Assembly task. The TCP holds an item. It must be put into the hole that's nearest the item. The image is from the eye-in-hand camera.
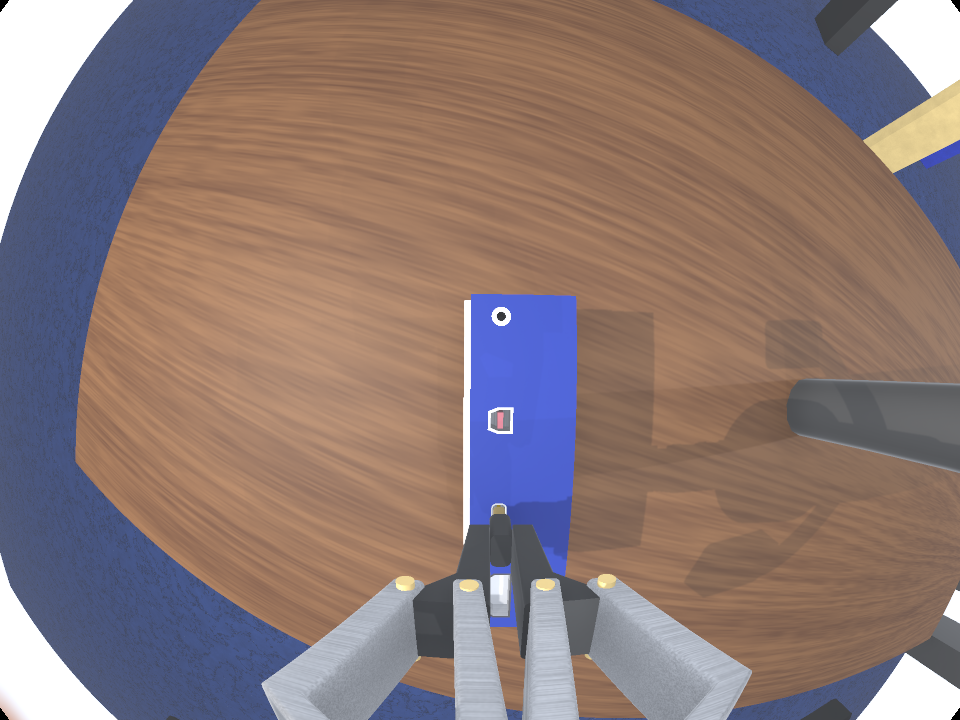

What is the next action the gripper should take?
It's lined up and straight, so guide it straight in.
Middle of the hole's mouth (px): (498, 517)
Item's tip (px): (498, 518)
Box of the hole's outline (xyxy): [492, 504, 505, 529]
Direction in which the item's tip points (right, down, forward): [0.02, 0.02, 1.00]
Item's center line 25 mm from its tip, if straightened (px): (500, 546)
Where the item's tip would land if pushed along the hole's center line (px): (498, 517)
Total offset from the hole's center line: 0 mm
